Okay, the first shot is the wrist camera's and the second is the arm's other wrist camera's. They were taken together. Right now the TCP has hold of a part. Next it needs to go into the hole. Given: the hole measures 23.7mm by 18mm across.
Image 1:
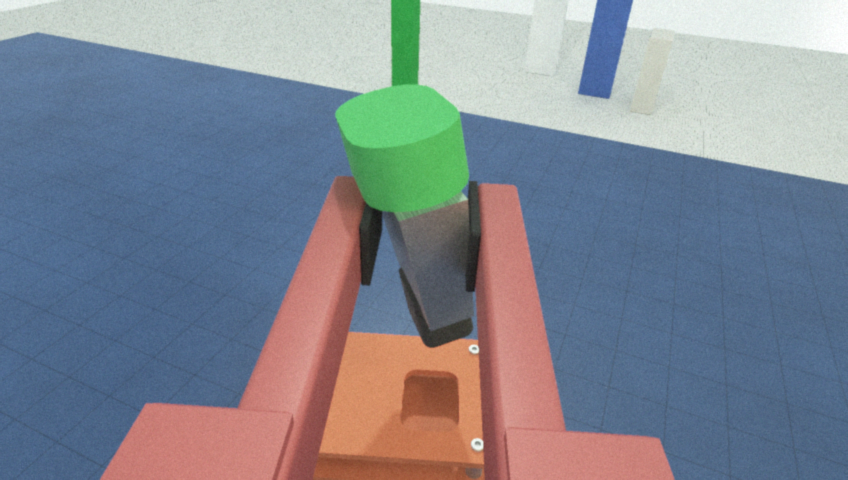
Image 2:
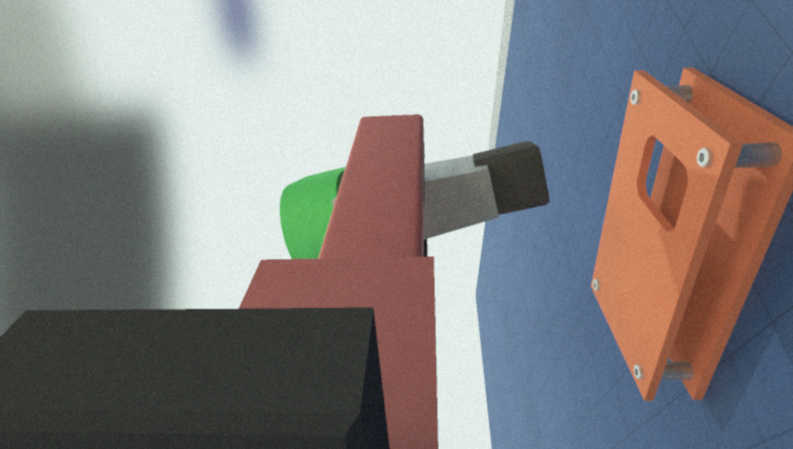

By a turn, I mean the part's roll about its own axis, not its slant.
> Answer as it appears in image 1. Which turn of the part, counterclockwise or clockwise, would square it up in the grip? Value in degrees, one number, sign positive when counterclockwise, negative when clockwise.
-20
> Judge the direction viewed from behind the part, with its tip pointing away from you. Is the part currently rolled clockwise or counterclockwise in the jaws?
counterclockwise
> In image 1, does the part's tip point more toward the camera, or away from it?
away
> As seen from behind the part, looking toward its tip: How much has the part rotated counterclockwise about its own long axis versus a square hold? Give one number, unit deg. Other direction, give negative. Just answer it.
+20
